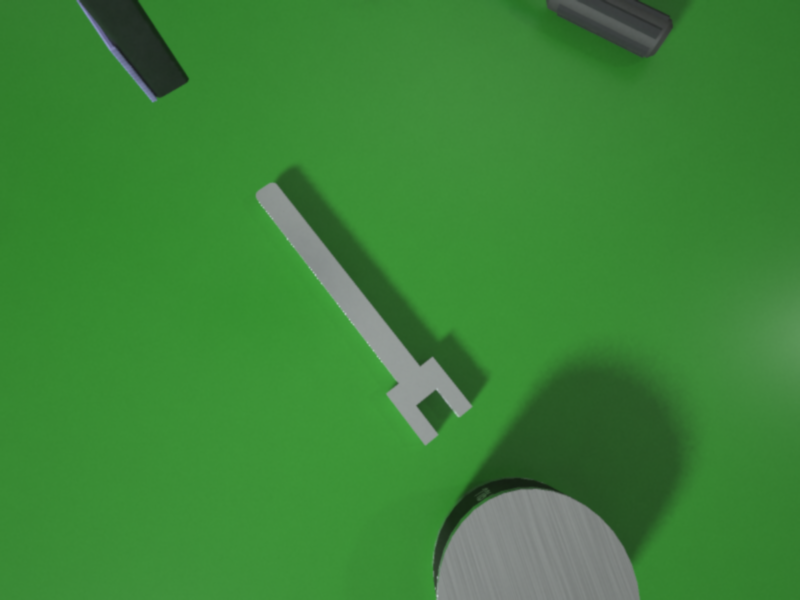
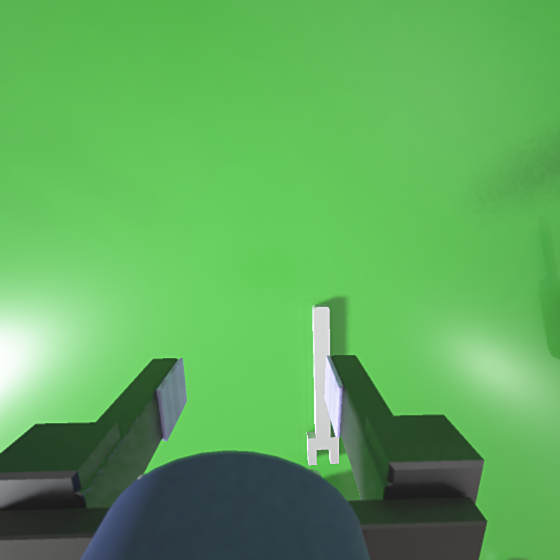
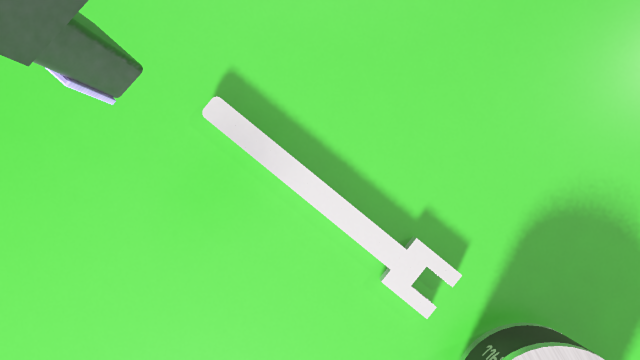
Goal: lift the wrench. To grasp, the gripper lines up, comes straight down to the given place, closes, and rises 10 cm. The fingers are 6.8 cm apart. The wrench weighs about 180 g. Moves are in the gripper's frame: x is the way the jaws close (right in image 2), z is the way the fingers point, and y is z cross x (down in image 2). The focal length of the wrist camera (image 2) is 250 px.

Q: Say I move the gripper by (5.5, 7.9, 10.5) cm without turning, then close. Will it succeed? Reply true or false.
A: true

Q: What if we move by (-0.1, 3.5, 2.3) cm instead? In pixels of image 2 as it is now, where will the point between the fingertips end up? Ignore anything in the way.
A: (257, 406)

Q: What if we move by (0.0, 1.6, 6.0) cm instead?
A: (262, 348)
